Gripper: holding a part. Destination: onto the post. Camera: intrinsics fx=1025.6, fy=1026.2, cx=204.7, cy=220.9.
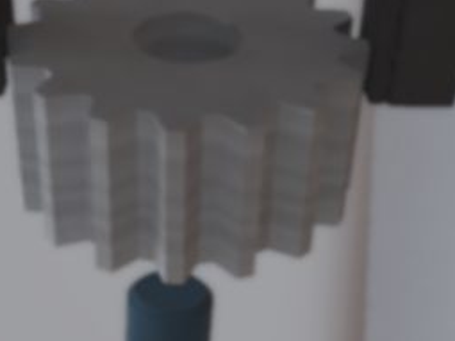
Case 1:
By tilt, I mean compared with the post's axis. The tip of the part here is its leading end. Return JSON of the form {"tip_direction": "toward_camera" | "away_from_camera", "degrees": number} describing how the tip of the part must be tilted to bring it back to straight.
{"tip_direction": "toward_camera", "degrees": 6.4}
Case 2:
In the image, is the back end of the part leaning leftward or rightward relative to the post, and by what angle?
Leftward, 2.1°
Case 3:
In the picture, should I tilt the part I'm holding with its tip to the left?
Yes
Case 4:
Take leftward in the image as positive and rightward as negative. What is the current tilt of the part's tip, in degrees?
-2.1°
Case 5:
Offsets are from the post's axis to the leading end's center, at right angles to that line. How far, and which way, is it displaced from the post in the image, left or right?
0.9 mm right
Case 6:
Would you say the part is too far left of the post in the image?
No
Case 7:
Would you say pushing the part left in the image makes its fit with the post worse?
No
